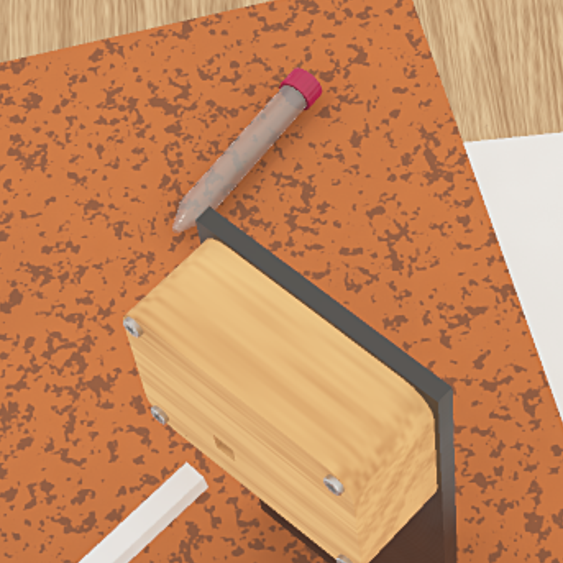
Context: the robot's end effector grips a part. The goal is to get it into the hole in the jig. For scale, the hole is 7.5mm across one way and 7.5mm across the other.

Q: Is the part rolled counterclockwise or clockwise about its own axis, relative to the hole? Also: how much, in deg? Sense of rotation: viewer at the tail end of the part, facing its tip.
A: Unclear from this view: probably between 10° clockwise and 20° counterclockwise. I'd look again from closer, or from another side.
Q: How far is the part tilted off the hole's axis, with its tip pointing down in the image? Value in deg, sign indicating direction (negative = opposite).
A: 1
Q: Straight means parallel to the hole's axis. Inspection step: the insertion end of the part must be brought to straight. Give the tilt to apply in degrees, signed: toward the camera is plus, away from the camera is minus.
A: -5°
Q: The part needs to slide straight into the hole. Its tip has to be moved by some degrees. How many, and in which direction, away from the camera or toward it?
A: 5 degrees, away from the camera.
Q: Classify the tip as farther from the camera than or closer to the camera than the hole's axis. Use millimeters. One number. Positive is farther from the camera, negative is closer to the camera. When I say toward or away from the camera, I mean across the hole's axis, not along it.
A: 0
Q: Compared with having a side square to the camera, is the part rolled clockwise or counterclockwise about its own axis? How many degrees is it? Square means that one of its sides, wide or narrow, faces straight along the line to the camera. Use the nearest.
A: Hard to tell from this view: probably between 13° counterclockwise and 43° counterclockwise. A closer look or another angle would help.
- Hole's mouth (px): [224, 448]
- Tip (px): [197, 474]
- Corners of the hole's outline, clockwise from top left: [213, 434], [232, 450], [235, 462], [216, 447]
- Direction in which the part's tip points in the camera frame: [0.69, -0.66, 0.30]
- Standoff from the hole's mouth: 11 mm
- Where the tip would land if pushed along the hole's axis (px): [224, 448]
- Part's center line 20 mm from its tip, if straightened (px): [145, 525]
